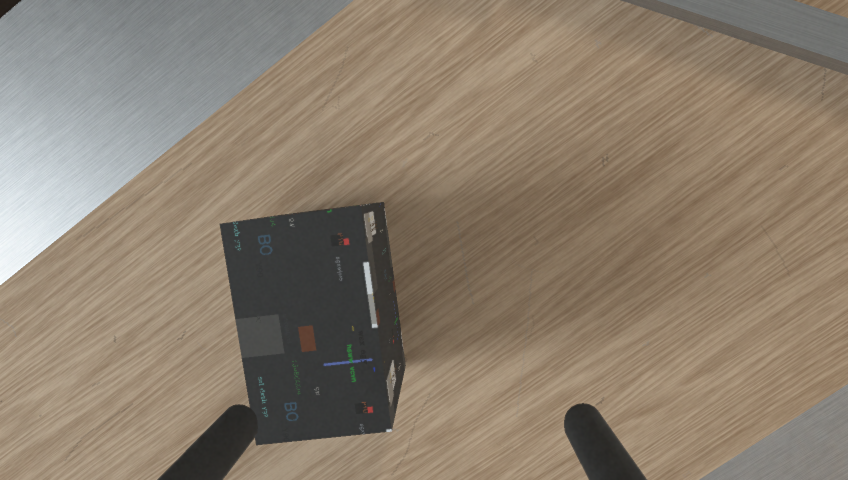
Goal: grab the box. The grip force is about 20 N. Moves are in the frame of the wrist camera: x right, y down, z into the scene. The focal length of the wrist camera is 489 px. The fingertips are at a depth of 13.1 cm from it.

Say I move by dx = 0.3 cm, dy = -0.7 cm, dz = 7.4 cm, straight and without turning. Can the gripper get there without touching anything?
No

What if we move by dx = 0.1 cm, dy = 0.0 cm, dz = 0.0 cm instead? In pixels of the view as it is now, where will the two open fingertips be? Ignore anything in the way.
(264, 422) and (568, 422)

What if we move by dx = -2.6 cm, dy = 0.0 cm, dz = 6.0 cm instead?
(244, 365) and (452, 364)

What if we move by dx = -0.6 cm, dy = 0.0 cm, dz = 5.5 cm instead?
(290, 369) and (505, 368)

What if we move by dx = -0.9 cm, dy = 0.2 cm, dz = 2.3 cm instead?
(254, 403) and (513, 402)
